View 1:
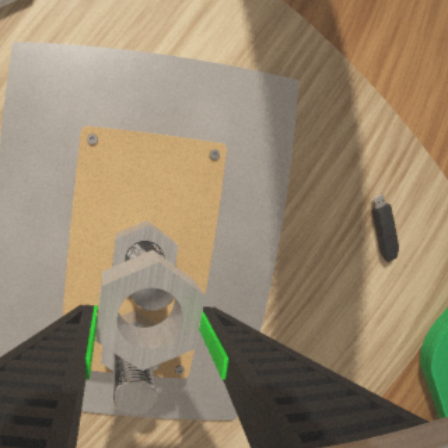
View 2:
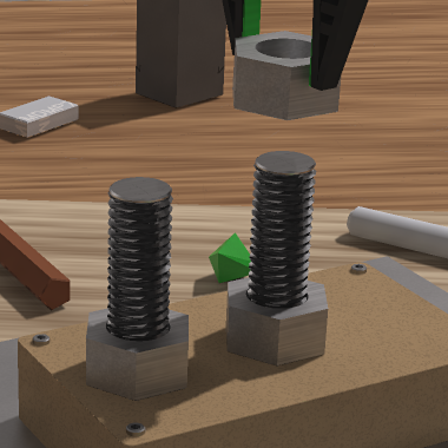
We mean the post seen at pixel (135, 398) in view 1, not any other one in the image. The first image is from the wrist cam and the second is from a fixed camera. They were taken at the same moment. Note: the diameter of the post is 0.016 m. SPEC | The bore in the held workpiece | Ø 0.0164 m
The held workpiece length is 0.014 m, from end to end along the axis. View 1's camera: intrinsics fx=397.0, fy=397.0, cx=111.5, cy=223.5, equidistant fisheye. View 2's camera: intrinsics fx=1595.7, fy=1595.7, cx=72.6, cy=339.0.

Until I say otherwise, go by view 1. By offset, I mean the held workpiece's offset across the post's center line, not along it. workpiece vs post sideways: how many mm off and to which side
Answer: 6.6 mm, right
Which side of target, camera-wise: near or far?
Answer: Near.
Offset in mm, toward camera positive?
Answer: 42.3 mm
